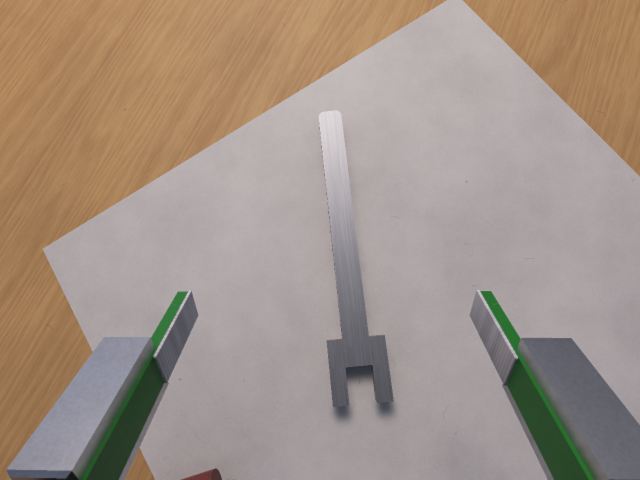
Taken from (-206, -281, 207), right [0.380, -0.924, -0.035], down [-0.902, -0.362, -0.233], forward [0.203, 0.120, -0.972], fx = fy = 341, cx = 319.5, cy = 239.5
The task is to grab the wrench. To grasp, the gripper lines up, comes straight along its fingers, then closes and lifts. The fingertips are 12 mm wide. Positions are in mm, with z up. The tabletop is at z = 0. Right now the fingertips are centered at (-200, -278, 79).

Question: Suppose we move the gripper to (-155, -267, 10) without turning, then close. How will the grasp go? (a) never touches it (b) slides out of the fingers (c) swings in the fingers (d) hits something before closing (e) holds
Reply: e

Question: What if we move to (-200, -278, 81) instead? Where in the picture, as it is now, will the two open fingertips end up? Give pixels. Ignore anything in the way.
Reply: (192, 302) and (475, 302)

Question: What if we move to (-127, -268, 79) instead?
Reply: (251, 132) and (498, 127)

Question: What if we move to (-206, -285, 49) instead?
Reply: (227, 323) and (455, 323)

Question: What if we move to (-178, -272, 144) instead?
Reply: (93, 175) and (607, 167)

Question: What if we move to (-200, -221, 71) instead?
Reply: (82, 251) and (328, 249)

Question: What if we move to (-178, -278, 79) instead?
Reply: (220, 250) and (489, 248)

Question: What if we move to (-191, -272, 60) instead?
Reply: (208, 279) and (446, 278)
